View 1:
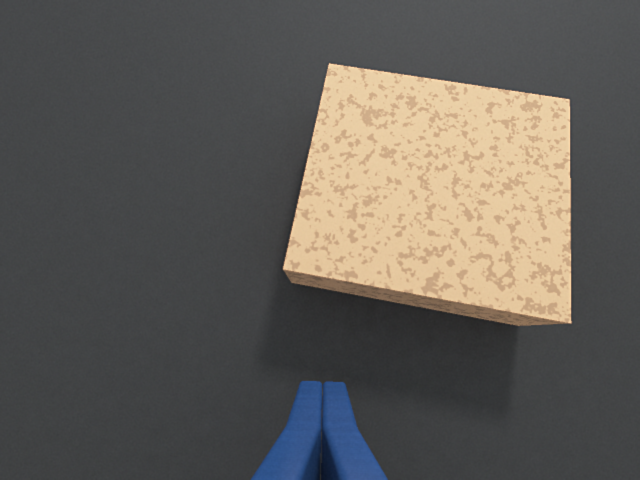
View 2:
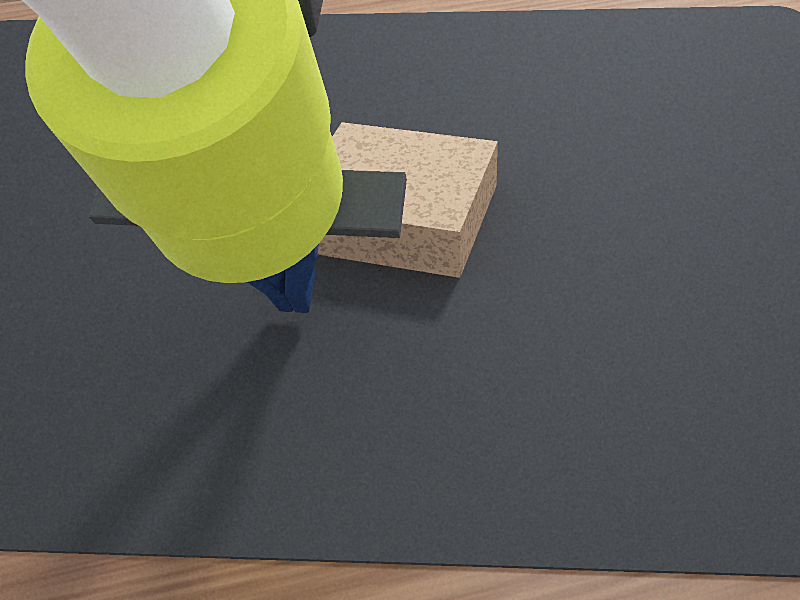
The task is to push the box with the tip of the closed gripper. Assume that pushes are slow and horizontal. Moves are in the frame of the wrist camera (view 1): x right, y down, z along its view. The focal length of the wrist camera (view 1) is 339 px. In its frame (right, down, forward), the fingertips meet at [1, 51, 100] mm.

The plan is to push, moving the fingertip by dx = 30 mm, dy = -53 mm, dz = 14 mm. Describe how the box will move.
It slides along with almost no turn.
